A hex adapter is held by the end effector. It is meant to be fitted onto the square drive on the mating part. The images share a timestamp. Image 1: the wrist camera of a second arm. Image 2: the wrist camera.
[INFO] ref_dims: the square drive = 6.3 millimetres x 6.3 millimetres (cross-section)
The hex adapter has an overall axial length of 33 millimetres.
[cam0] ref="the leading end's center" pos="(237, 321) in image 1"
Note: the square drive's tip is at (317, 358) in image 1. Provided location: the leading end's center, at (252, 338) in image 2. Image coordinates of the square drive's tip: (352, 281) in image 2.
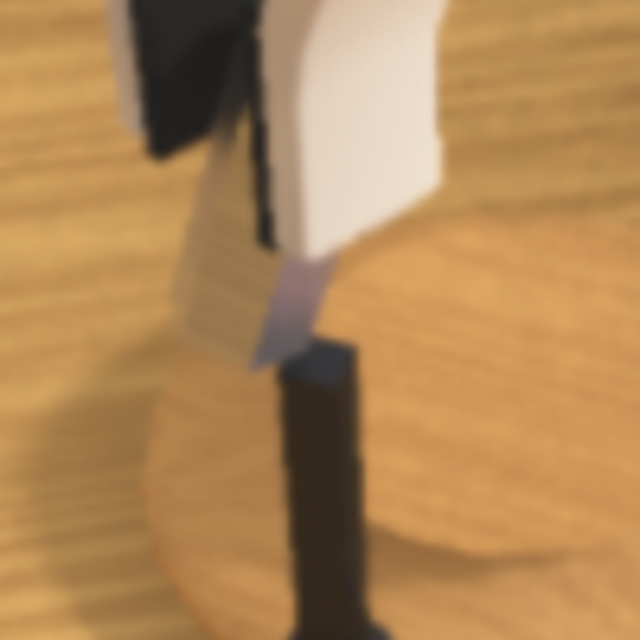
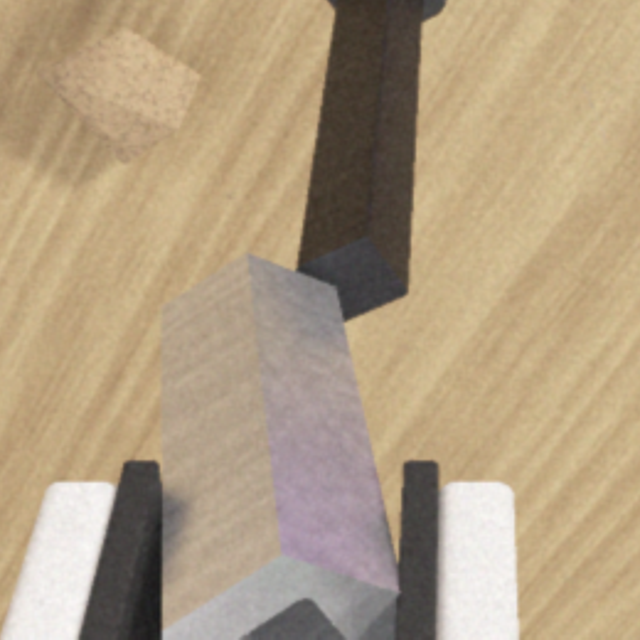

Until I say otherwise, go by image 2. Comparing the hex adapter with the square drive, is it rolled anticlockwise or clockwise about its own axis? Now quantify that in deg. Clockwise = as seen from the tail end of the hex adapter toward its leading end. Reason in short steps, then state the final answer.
Across its leading end, its midline runs from (174, 388) to (330, 288)
Matched to the square drive, that would run from (174, 387) to (330, 289)
So it's rolled about 0°
Final answer: 0 deg
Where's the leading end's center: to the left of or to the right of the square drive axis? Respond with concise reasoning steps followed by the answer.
Leading end at (252, 338), square drive at (352, 281)
Gap along the axis ≈ 2.0 mm
Pushed straight on, it lands at (255, 319)
Its miss has a component of 90.6 px to the left
Scale that way ≈ 13.44 px/mm
Offset = 90.6 / 13.44 = 6.7 mm
Final answer: left
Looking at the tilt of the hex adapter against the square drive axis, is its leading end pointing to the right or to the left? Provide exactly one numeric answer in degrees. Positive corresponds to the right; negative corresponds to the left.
-9
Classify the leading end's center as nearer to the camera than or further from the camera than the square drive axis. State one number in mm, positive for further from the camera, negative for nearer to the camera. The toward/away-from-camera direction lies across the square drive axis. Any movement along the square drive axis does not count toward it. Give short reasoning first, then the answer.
Image 2: leading end at (252, 338), square drive at (352, 281)
Image 1: leading end at (237, 321), square drive at (317, 358)
Let g be the gap along the axis, d the offset away from image 2's camera, and s the offset to the right in image 2
s ≈ -6.7 mm
In image 2 it looks 4.7 mm out along the axis: 0.66 g + 0.75 d + 0.03 s = 4.7
In image 1 it looks 4.0 mm out along the axis: 0.73 g - 0.32 d - 0.6 s = 4.0
Solving: g = 2.0 mm, d = 4.7 mm
Final answer: 4.7
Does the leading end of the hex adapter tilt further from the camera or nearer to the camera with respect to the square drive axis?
further
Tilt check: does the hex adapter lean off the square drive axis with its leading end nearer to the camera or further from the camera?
further
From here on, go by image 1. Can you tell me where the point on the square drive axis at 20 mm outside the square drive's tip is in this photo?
(307, 195)
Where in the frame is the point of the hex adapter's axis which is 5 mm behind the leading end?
(249, 284)
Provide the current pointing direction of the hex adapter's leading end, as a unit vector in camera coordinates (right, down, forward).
[-0.23, 0.61, 0.75]
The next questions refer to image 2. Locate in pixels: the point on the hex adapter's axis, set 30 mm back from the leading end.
(284, 627)
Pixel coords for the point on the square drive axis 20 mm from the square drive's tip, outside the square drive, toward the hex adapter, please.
(330, 498)
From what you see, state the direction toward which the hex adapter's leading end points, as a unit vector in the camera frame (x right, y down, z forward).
[-0.20, -0.30, 0.93]
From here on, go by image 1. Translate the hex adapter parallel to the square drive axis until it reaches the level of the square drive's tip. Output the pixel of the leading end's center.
(239, 337)
